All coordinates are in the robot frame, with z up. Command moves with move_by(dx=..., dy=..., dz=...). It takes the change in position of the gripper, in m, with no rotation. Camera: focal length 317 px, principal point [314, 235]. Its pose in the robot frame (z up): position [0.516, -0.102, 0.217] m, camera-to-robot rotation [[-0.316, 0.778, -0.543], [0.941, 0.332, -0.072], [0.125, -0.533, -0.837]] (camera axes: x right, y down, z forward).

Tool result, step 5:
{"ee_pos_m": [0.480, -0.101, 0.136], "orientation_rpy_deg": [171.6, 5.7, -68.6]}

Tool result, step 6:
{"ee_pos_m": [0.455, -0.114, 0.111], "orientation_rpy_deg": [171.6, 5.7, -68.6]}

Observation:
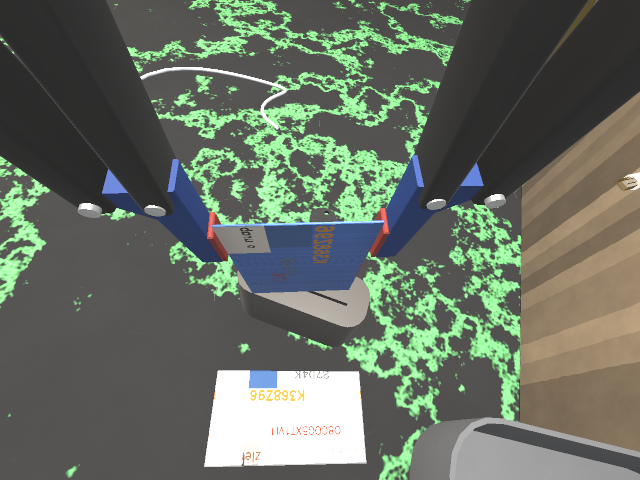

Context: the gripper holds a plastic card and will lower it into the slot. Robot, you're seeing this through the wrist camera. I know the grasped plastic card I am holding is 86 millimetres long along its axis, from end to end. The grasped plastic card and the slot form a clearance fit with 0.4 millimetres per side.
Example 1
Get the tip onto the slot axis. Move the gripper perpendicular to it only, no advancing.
move_by(dx=-0.004, dy=0.000, dz=0.000)
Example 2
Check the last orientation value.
[171.6, 5.7, -68.6]
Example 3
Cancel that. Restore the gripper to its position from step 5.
move_by(dx=0.025, dy=0.013, dz=0.025)
